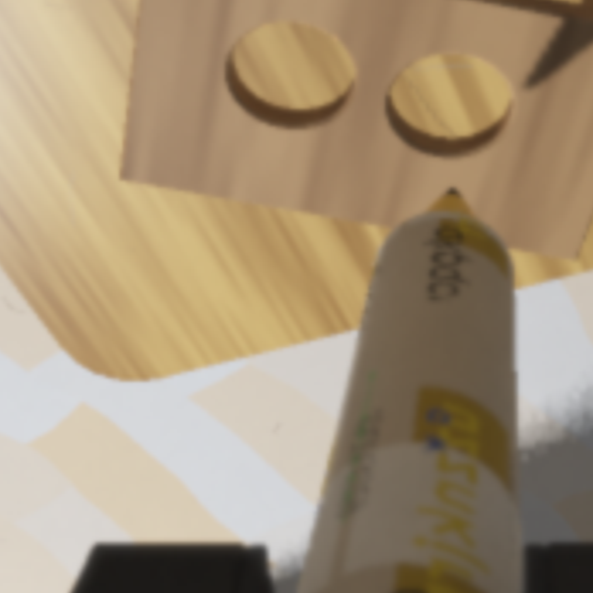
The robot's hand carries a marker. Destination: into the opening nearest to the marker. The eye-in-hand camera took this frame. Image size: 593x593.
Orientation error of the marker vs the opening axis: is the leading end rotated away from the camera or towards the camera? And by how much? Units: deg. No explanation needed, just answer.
19.5 deg away

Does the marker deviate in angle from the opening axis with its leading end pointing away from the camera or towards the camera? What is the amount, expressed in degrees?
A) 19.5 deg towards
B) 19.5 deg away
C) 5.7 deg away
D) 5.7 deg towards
B

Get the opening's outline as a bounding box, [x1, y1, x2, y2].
[388, 56, 512, 155]

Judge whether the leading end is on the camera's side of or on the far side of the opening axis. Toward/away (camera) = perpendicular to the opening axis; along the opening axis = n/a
far side

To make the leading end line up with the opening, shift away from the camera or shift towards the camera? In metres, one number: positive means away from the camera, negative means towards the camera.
-0.006

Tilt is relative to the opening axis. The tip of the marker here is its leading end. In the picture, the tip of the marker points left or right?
right

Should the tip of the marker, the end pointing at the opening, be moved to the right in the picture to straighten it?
No

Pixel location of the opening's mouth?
(450, 107)

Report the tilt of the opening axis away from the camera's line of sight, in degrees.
37.1

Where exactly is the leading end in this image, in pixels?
(452, 193)
